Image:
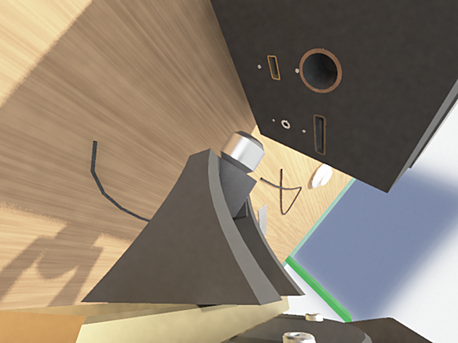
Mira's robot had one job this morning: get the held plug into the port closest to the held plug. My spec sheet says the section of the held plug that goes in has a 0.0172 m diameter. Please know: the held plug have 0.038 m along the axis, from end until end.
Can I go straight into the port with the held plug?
Not yet. Swing the held plug's back end 13.5° toward the top of the picture and 7.5° nearer to the camera, pivoting on its tip. Then guide it straight in.
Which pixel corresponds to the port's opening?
(318, 72)
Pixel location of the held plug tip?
(250, 138)
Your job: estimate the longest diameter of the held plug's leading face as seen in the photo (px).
28 px
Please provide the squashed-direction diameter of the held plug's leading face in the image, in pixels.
6 px
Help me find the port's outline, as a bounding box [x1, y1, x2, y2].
[302, 52, 337, 89]
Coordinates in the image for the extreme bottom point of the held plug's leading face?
(262, 146)
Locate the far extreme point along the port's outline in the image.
(307, 83)
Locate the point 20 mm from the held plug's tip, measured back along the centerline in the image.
(225, 178)
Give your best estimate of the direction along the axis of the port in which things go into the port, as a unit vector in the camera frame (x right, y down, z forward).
[0.70, -0.70, 0.14]
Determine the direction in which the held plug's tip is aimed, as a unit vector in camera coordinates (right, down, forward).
[0.53, -0.85, -0.01]
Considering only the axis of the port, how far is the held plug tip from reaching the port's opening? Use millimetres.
45.8 mm
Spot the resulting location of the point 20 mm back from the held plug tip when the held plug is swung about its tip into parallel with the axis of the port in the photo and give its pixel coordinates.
(217, 171)
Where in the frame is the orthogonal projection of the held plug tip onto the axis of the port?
(250, 138)
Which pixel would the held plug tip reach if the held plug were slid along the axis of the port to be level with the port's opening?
(318, 72)
